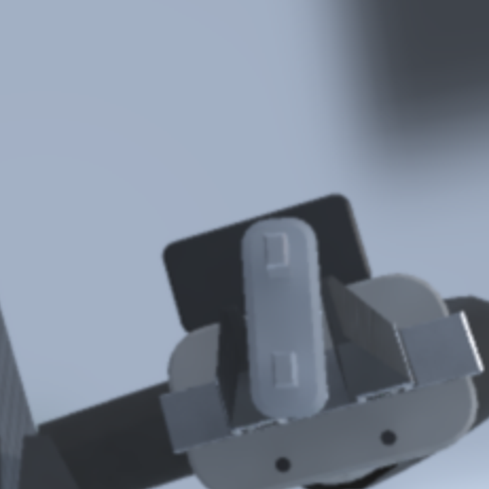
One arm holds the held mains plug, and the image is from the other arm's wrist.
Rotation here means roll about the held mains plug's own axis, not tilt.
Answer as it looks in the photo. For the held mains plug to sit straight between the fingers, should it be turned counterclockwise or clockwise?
counterclockwise
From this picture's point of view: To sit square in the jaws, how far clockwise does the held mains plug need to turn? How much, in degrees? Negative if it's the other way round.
-13
